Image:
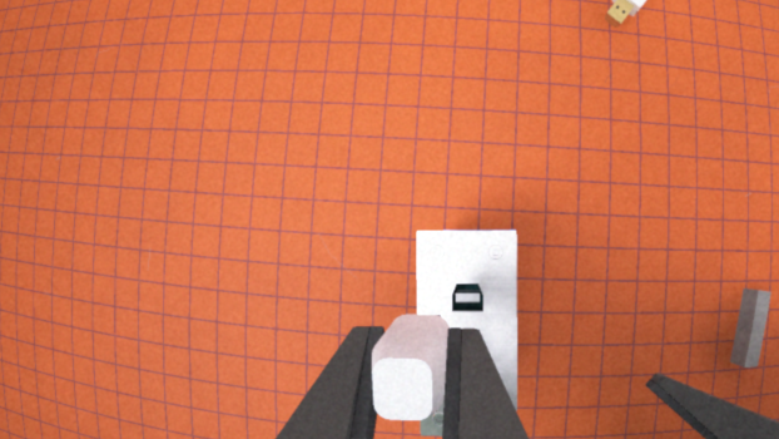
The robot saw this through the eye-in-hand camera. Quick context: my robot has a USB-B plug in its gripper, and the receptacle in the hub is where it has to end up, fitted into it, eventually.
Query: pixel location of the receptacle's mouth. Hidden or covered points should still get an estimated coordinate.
(467, 297)
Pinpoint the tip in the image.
(427, 331)
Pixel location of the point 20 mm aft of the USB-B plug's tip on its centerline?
(416, 356)
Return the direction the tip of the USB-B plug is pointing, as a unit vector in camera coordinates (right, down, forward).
[0.00, 0.05, 1.00]
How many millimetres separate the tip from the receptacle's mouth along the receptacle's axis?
Hard to tell when looking along the axis: probably 29 to 45 mm. A look from the side would help.
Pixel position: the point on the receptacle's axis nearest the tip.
(456, 314)
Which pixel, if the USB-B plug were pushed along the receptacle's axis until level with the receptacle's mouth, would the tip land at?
(444, 310)
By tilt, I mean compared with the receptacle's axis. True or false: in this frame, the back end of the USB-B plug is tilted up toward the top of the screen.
False
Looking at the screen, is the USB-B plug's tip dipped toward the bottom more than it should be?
No
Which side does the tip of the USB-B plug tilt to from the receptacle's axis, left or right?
Left
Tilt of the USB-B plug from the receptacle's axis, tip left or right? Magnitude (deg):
Left, 2.6 degrees
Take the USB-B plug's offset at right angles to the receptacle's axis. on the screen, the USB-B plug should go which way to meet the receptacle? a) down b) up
b
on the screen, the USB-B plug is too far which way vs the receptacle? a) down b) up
a
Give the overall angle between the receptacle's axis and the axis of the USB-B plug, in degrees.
4.1 degrees
